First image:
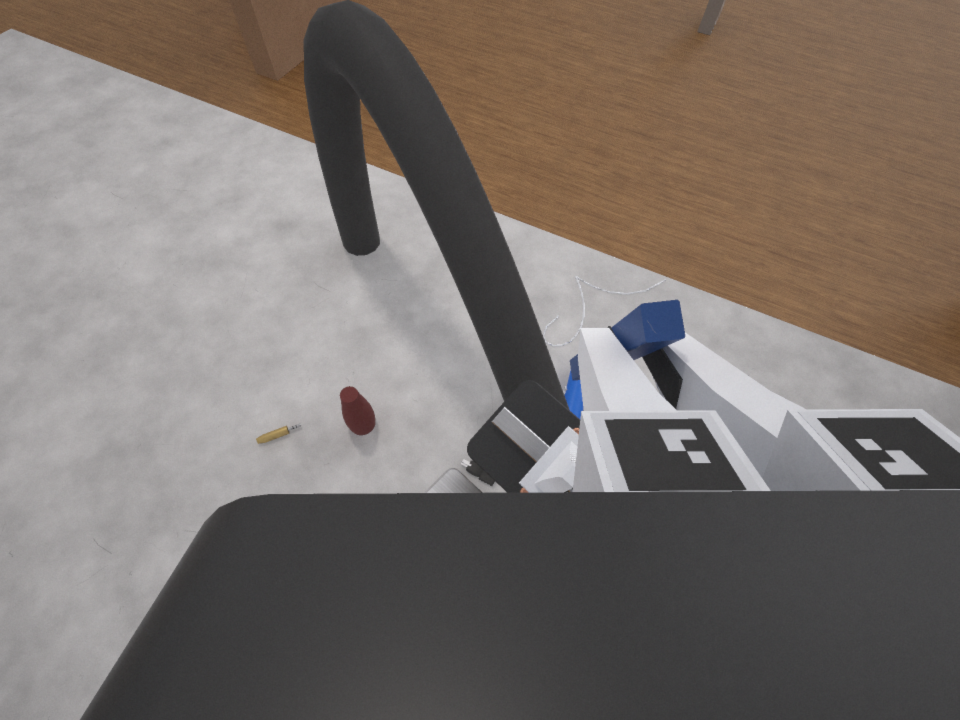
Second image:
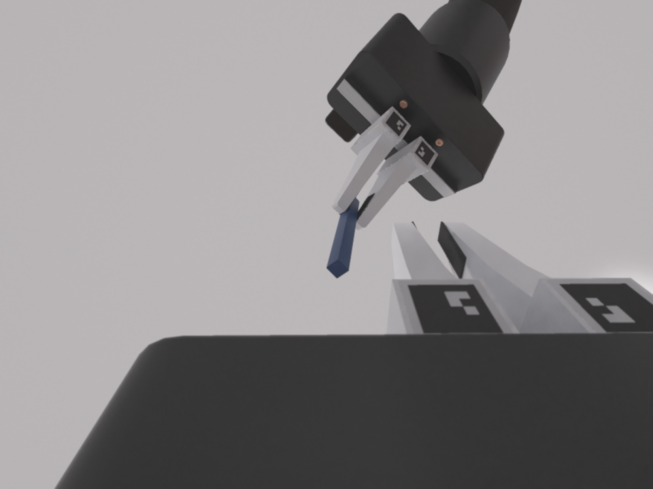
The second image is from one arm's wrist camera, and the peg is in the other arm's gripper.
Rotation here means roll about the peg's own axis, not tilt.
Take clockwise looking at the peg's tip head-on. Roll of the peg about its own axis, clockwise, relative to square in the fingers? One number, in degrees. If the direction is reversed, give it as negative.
6
